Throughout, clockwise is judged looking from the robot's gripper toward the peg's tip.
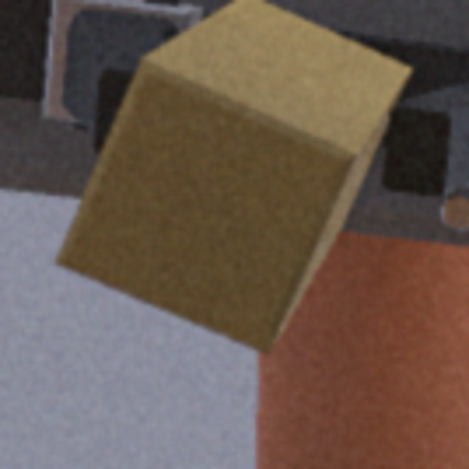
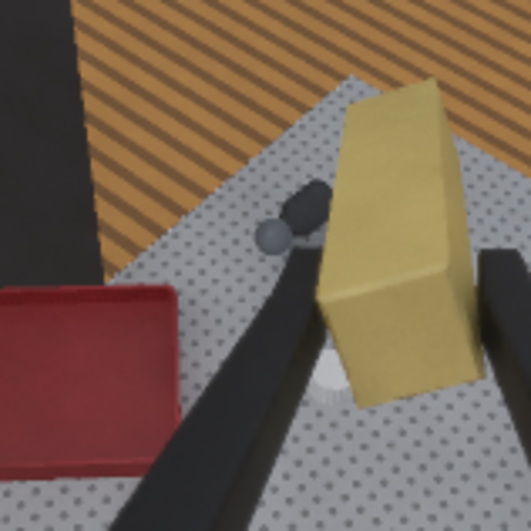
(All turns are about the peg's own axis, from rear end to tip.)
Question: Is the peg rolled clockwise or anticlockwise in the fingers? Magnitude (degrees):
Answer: anticlockwise, 18°

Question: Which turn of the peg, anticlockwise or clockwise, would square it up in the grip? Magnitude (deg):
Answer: clockwise, 18°
